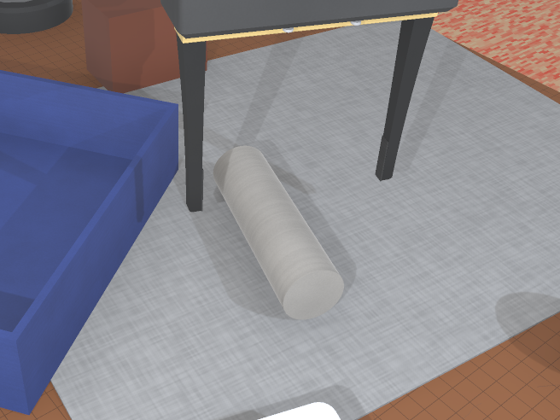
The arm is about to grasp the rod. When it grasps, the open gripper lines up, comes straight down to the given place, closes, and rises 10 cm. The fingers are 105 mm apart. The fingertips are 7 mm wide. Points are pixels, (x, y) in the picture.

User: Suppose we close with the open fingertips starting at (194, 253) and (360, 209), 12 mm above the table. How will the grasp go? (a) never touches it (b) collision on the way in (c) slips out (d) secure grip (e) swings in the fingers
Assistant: d
